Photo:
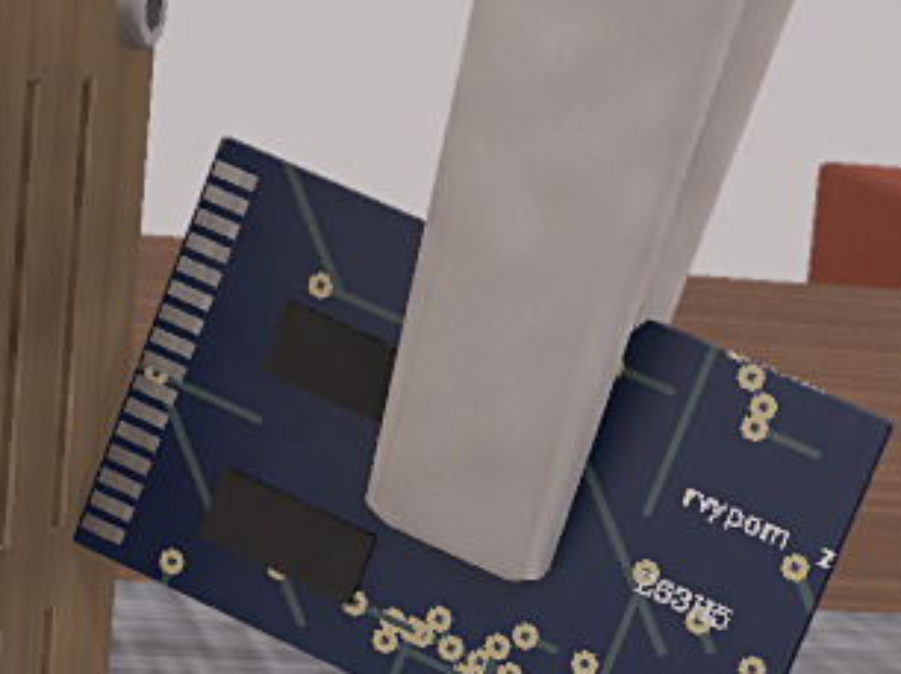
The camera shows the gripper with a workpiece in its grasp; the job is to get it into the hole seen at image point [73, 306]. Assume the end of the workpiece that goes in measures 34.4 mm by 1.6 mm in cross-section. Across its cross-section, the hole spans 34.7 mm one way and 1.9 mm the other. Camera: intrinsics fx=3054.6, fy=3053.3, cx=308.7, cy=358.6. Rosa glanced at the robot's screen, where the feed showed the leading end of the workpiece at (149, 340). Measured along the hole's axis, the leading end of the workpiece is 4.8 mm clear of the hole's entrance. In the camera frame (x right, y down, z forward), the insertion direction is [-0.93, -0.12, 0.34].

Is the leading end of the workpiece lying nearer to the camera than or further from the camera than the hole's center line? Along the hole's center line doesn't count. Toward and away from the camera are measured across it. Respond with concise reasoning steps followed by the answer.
Tip at (149, 340), hole at (73, 306)
Gap along the axis ≈ 4.8 mm
Pushed straight in, it lands at (92, 332)
Its miss has a component of 22.5 px further from the camera
Scale that way ≈ 5.21 px/mm
Offset = 22.5 / 5.21 = 4.3 mm
Final answer: further

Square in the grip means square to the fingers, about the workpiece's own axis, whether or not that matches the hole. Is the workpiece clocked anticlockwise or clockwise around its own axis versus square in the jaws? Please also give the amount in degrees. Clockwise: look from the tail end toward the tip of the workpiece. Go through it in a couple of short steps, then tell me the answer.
Across its tip, its midline runs from (75, 539) to (224, 135)
Square in the fingers, that would run from (105, 521) to (195, 146)
So it's rolled about 18° clockwise
Final answer: 18° clockwise

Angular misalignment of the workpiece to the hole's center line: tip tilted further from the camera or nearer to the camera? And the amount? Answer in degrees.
3° nearer

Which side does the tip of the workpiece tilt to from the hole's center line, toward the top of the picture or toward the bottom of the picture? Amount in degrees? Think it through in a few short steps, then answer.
Tip at (149, 340)
50 mm back along its center line: (732, 605)
If it were straight, that would be at (777, 423)
The difference has a component of 187.8 px toward the bottom of the picture
At about 13.64 px/mm, that's 187.8 / 13.64 = 13.8 mm
Its tail end leans asin(13.8 / 50) = 16° that way, so its tip points toward the top of the picture
Final answer: 16° up

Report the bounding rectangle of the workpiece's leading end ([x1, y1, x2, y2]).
[71, 135, 228, 540]

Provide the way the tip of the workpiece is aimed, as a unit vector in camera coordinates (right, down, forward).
[-0.88, -0.39, 0.28]
